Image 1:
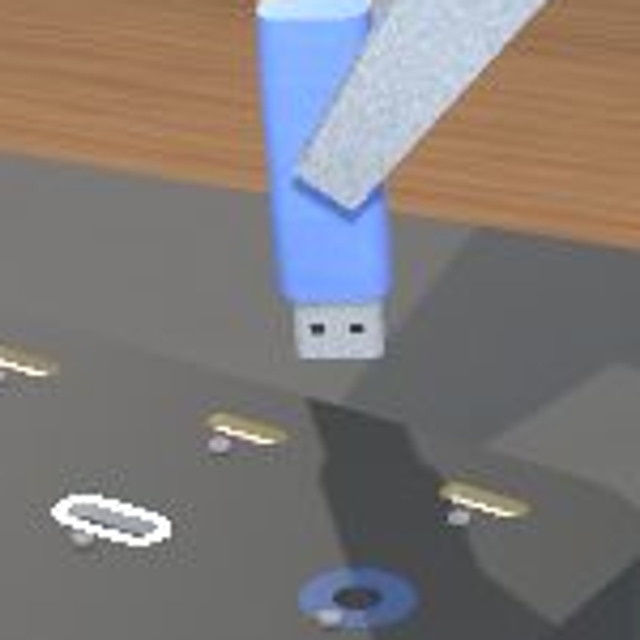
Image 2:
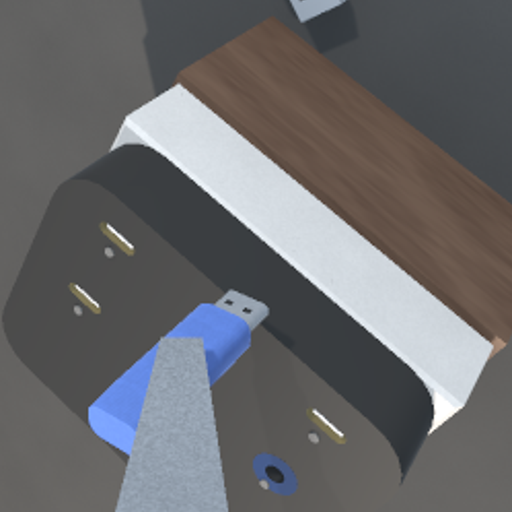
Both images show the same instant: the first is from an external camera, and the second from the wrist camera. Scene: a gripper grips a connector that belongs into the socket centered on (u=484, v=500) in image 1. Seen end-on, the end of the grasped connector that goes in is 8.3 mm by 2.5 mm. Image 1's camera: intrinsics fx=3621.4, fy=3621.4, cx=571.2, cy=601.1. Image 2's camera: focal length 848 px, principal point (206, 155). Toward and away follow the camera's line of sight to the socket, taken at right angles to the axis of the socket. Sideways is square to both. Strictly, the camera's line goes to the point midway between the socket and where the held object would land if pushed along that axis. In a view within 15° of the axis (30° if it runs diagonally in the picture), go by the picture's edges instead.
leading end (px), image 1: (340, 354)
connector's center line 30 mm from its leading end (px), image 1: (317, 55)
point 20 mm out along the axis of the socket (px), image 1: (487, 294)
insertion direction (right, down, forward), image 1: [-0.02, 0.87, 0.50]
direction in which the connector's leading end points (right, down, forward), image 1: [0.04, 0.86, 0.51]
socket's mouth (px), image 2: (325, 426)
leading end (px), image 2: (249, 301)
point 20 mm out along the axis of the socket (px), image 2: (271, 506)
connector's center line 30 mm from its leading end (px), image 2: (135, 411)
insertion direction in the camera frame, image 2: [0.54, -0.41, 0.74]
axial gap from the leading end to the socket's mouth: 2.4 mm
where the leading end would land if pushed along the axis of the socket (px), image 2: (255, 294)
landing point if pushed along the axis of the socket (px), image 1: (341, 377)

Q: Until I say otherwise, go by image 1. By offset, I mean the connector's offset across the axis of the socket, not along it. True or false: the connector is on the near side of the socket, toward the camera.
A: False

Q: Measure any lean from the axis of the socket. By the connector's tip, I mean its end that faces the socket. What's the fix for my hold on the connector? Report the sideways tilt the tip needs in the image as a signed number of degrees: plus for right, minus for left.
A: -4°

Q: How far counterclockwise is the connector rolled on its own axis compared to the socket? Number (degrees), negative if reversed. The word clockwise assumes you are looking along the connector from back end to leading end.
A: +28

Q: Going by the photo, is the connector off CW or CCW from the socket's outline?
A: It's off 28° CCW.
